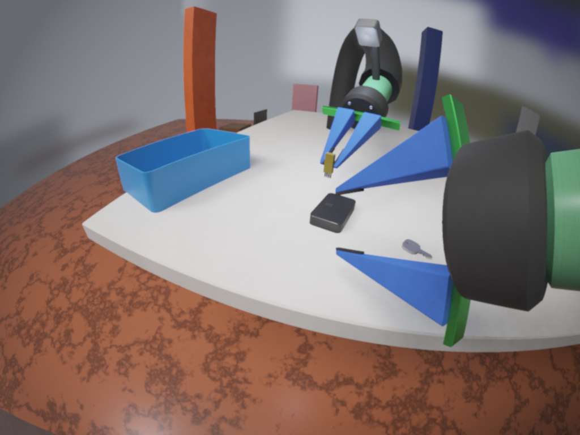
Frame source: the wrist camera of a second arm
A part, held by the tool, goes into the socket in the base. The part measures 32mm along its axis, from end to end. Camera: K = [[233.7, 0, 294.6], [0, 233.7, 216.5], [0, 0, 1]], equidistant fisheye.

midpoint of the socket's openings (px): (328, 204)
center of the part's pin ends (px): (327, 177)
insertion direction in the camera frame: [-0.06, 0.83, 0.55]
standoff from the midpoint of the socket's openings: 38 mm
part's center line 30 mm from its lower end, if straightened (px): (330, 154)
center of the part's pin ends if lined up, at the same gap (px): (332, 178)
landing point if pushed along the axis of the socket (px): (324, 203)
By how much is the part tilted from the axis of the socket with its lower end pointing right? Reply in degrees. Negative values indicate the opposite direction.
0
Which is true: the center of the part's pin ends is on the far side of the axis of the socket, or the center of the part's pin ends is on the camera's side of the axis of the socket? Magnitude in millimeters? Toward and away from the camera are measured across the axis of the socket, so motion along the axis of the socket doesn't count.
Unclear from this view: probably between 1 mm to the camera's side and 11 mm to the far side. I'd look again from closer, or from another side.
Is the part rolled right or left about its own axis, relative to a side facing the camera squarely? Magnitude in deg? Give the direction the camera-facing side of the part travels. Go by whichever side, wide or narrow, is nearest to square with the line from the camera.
Unclear from this view: somewhere between 67° left and 3° right. I'd look again from closer, or from another side.
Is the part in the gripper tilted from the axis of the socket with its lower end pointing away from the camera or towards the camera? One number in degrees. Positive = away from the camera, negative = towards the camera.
0
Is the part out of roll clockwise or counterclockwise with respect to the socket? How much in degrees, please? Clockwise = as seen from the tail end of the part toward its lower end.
Can't tell exactly from this view: somewhere between 30° clockwise and 40° counterclockwise. A closer look or another angle would help.
